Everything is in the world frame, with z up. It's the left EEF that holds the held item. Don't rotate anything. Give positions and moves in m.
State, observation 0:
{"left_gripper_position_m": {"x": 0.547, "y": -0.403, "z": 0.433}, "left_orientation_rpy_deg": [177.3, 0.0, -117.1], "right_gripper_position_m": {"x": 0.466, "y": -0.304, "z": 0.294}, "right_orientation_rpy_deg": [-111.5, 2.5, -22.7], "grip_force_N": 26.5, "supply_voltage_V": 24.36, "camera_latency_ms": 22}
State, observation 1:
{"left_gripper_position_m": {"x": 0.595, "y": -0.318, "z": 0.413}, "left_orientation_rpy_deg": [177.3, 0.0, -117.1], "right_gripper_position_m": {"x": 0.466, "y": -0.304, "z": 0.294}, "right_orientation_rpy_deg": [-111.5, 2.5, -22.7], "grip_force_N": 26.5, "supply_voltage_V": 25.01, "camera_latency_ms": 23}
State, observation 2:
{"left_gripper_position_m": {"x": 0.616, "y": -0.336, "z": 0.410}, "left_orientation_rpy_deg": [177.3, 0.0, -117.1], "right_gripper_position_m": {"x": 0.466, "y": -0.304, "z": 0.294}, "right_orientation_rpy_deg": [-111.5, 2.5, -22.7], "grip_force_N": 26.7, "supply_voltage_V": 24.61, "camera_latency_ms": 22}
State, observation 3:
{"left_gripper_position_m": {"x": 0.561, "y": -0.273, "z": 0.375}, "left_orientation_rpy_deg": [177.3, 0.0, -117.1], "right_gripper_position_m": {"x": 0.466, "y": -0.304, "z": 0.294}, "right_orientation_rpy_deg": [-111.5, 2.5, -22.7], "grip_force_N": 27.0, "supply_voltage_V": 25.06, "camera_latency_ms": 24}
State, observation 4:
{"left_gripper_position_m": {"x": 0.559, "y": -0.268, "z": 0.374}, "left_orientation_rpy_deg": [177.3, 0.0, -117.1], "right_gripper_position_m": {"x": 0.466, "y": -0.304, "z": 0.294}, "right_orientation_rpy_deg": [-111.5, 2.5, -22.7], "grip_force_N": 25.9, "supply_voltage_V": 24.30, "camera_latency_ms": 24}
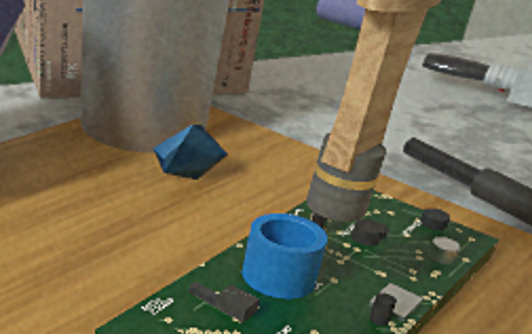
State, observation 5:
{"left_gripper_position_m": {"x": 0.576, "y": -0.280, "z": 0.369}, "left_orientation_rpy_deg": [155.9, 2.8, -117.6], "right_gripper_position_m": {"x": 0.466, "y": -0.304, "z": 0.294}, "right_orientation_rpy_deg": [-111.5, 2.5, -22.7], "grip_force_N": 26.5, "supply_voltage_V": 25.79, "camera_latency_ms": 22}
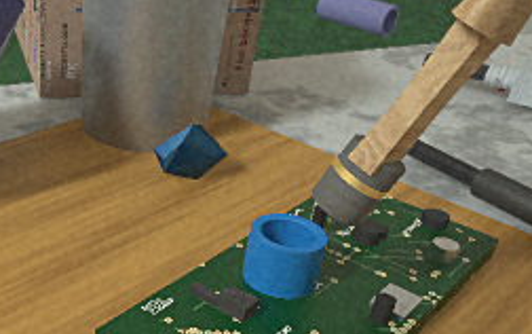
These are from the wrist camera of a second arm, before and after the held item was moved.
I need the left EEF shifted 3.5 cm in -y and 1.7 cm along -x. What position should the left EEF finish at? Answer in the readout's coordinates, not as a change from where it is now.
{"x": 0.559, "y": -0.315, "z": 0.369}
